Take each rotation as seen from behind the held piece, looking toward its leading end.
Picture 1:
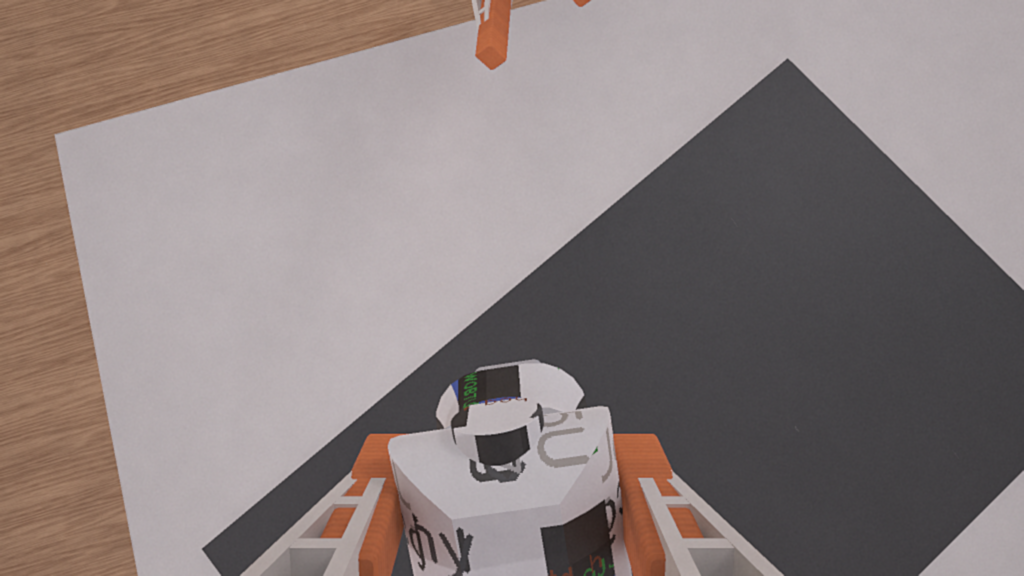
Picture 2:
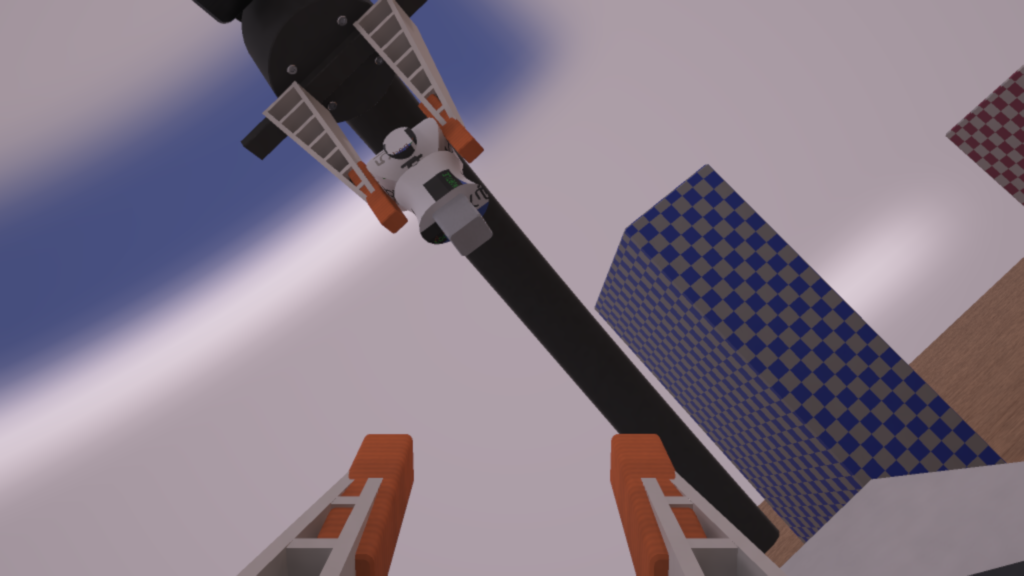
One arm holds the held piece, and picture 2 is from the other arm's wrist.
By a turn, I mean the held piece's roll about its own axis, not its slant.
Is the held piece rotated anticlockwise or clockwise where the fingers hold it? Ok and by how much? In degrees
Anticlockwise, 9°

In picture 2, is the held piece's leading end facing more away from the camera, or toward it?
Toward
